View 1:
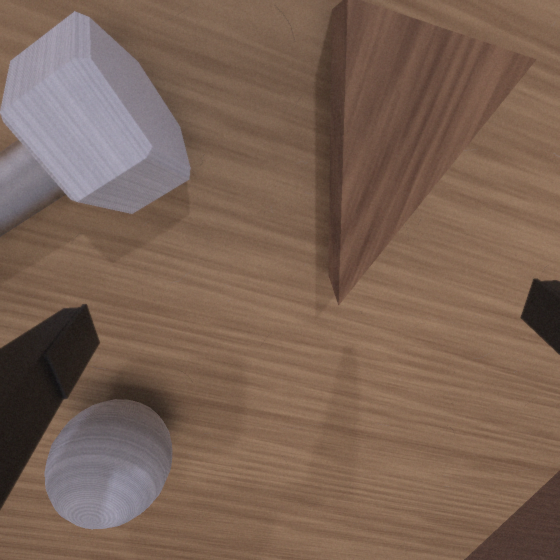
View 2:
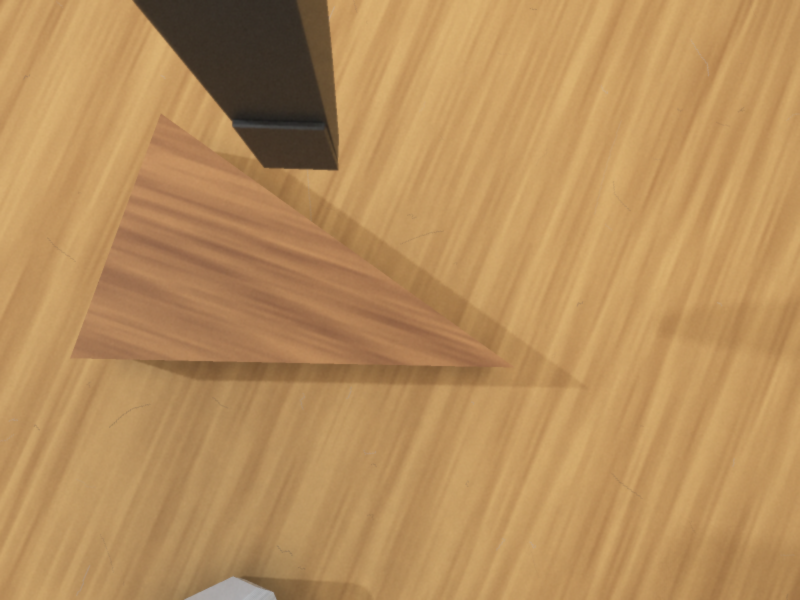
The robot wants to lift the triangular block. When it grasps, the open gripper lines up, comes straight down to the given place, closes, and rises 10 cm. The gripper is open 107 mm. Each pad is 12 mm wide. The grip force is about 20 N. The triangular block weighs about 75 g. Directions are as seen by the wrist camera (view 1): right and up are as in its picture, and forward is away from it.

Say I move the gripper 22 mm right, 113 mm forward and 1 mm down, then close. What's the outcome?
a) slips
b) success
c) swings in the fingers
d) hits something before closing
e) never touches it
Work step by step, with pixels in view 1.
Open fingertips: [236, 301] and [430, 290]
Their height above the table: 6 mm
Way in: clear.
Between the pads: nothing. They close 4 mm to the side of it.
Answer: e
